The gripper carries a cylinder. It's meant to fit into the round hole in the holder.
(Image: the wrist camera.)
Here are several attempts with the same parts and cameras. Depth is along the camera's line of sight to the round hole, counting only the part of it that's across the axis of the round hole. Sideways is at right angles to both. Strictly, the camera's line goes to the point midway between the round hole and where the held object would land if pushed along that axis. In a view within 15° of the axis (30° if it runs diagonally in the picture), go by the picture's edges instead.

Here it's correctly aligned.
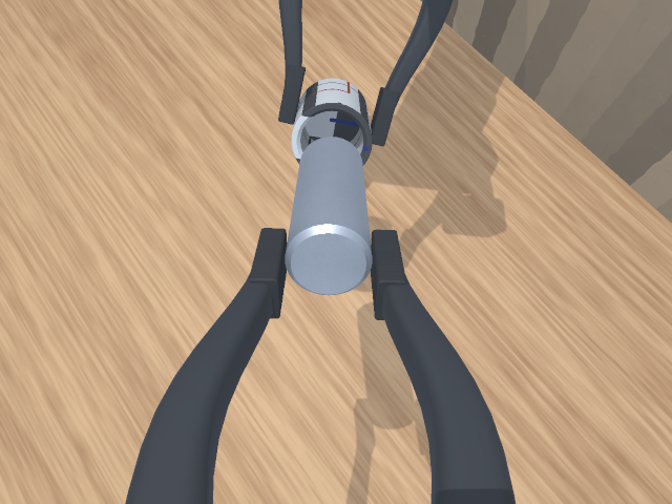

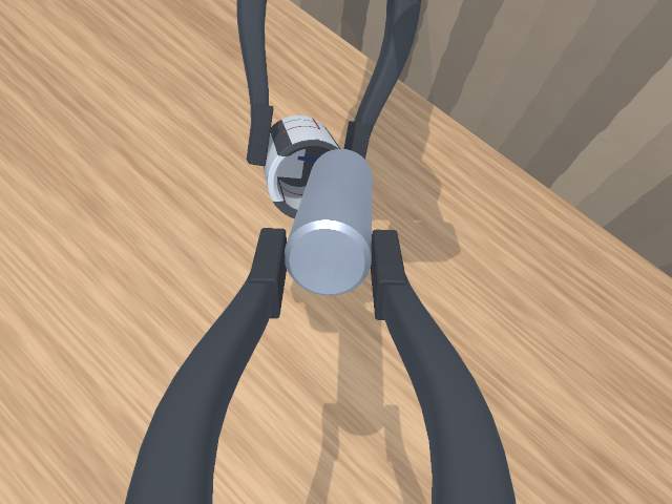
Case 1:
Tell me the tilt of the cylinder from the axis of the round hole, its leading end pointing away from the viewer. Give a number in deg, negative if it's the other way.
8
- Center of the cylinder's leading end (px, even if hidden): (341, 177)

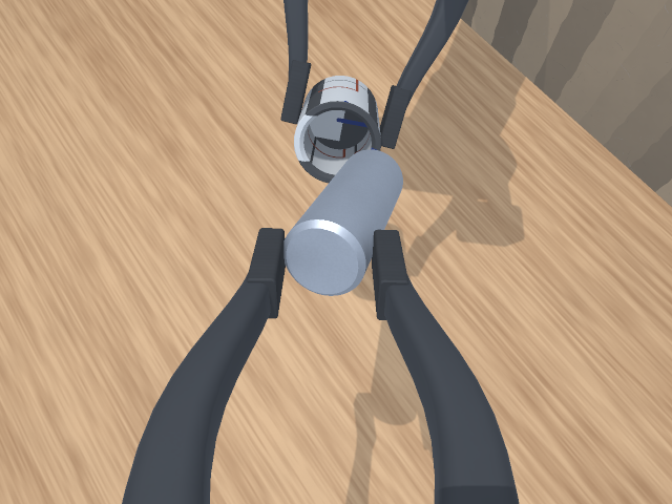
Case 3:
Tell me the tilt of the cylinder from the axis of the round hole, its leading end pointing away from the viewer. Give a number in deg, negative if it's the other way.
5
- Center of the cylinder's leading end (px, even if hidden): (372, 178)

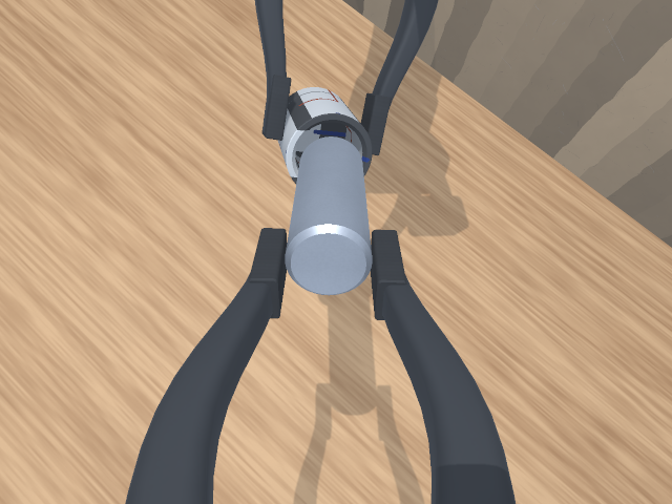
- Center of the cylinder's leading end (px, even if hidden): (331, 164)

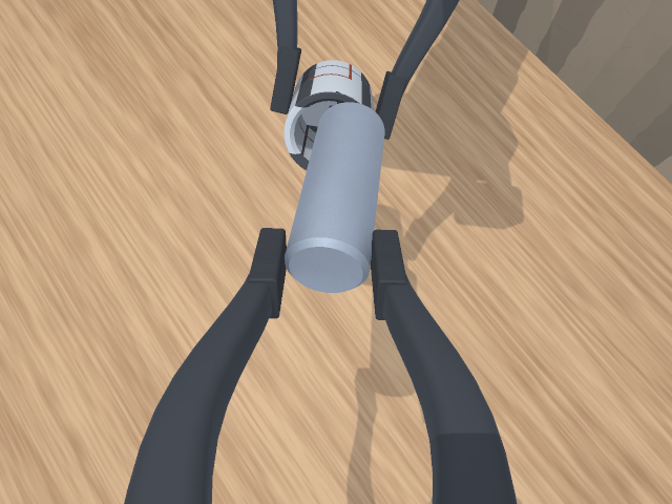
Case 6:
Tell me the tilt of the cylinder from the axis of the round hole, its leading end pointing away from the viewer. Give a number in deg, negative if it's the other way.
-12
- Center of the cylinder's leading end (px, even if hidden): (351, 128)

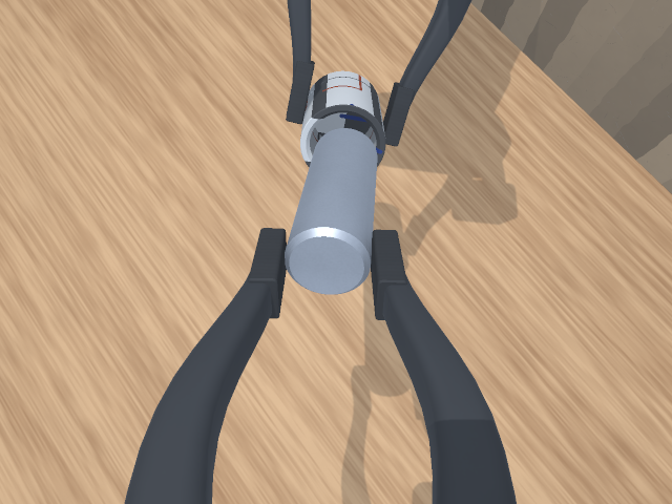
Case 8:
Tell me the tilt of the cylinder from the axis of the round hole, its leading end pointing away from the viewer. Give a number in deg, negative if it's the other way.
1
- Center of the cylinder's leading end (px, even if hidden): (345, 156)

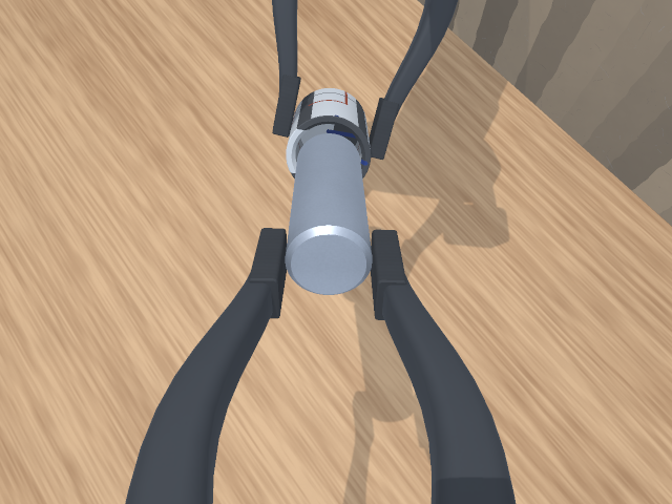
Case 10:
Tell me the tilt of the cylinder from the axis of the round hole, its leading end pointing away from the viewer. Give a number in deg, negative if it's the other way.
-1
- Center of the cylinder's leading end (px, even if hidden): (328, 161)
